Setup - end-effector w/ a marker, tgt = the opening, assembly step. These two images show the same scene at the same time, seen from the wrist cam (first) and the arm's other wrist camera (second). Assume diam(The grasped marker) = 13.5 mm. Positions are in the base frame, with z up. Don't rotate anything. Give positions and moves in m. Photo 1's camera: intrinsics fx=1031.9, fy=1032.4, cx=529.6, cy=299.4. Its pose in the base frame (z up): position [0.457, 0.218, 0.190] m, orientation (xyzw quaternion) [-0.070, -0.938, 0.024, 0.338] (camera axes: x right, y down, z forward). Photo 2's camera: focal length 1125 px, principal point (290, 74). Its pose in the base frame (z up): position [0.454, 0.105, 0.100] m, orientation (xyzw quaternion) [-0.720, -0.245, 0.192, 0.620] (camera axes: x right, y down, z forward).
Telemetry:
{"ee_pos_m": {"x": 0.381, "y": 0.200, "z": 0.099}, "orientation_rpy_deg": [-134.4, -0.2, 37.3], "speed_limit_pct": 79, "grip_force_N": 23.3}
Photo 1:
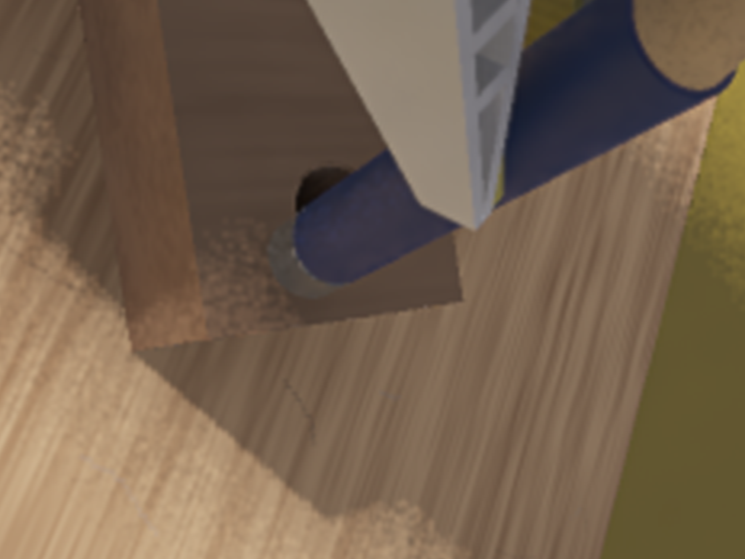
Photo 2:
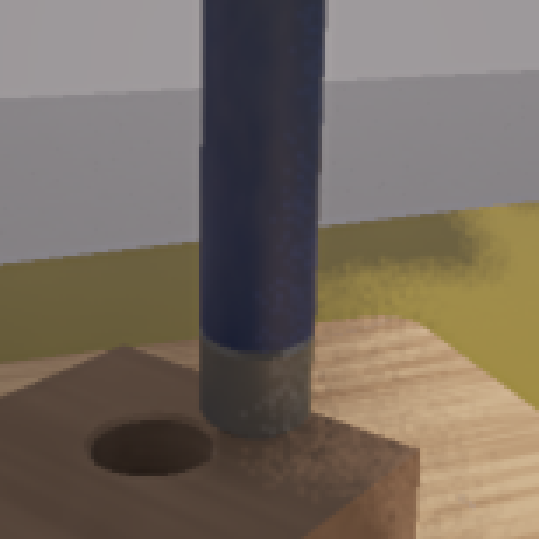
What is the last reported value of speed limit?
79%

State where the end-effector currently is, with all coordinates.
{"x": 0.381, "y": 0.200, "z": 0.099}
